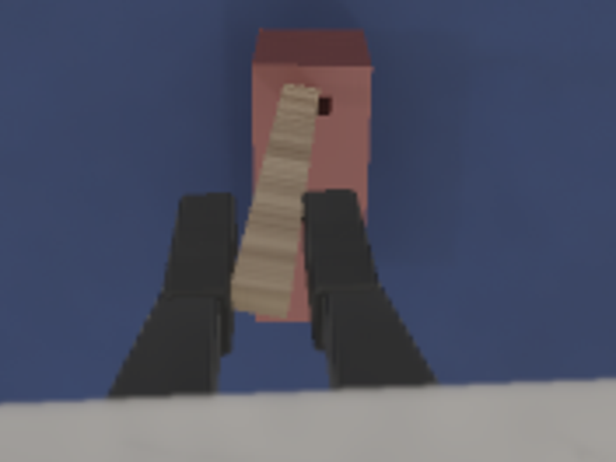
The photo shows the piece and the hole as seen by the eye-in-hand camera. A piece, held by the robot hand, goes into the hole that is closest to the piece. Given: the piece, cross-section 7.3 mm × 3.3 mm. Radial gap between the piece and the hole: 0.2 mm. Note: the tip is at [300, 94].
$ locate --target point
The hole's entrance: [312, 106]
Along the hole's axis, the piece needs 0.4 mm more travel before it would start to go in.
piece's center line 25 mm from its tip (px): [291, 137]
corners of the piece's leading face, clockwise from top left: [284, 83], [320, 89], [317, 104], [281, 98]
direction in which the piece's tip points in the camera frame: [0.04, -0.39, 0.92]
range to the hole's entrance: 18.7 cm
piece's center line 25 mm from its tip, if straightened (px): [299, 136]
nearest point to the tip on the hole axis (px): [312, 106]
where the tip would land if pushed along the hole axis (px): [300, 93]

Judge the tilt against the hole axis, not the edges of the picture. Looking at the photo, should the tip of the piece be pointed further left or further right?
It should be pointed further left.

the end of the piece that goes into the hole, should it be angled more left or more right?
left

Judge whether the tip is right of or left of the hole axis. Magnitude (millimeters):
2.4 mm left

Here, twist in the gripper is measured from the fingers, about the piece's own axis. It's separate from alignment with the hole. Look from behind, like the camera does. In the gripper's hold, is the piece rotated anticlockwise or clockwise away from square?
It's rotated clockwise by 10 degrees.

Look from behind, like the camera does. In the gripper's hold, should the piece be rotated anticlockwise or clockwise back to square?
It should be rotated anticlockwise by 10 degrees.

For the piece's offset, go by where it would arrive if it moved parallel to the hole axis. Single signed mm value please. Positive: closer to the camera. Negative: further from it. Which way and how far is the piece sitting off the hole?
2.7

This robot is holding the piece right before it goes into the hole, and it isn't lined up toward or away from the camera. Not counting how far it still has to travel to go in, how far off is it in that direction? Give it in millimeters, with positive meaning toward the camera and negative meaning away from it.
+2.7 mm

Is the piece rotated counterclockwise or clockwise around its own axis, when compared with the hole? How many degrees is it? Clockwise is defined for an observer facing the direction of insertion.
9 degrees clockwise
